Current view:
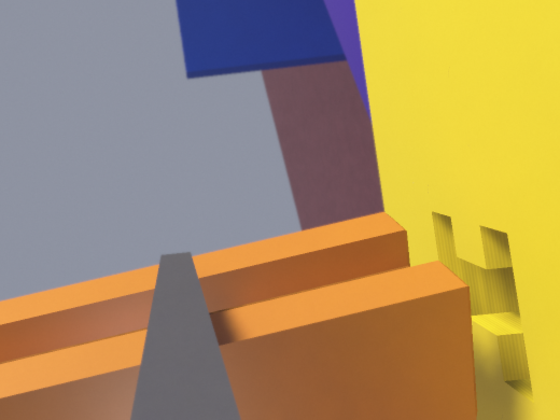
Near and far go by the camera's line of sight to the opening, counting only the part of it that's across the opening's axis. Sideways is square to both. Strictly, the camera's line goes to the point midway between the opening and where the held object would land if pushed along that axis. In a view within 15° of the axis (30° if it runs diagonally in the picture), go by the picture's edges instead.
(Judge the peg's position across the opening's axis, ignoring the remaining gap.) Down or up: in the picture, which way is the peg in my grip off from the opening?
down

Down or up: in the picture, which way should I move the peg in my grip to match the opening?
up

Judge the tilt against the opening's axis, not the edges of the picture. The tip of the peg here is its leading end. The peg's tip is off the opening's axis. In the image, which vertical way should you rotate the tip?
Down

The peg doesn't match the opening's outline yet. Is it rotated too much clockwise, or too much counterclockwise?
It's rotated too much clockwise.

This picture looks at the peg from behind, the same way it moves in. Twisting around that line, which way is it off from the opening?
Clockwise.
